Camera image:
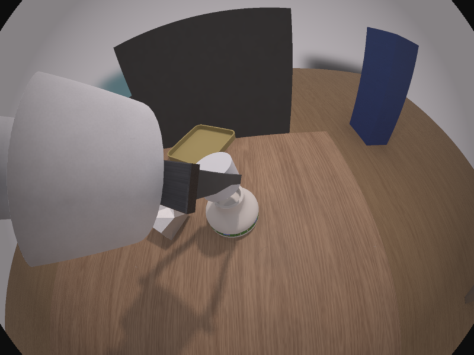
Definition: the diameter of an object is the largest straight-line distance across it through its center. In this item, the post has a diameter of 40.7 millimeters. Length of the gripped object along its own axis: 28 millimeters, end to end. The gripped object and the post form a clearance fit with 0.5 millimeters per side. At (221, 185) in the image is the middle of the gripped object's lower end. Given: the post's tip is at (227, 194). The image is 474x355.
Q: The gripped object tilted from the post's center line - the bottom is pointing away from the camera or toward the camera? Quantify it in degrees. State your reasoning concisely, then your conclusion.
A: If it were straight, the gripped object would be seen about 40° from end-on
It's seen about 51° from end-on
Its tail end leans 51 - 40 = 11° away from the camera, so its bottom points toward the camera
=> toward, 11°
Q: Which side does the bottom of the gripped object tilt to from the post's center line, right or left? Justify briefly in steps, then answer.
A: Bottom at (221, 185)
20 mm back along its center line: (213, 172)
If it were straight, that would be at (217, 173)
The difference has a component of 3.5 px left
At about 0.98 px/mm, that's 3.5 / 0.98 = 3.6 mm
Its tail end leans asin(3.6 / 20) = 10° that way, so its bottom points right
=> right
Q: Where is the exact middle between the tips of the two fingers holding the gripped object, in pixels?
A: (216, 175)
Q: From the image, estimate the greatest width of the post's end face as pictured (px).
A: 32 px
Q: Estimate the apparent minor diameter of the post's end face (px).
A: 25 px
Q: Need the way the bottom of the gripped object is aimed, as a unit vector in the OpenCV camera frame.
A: [0.34, 0.69, 0.64]
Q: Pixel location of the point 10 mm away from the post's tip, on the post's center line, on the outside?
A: (226, 189)
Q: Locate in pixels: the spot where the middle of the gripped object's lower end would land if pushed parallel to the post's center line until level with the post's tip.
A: (225, 198)
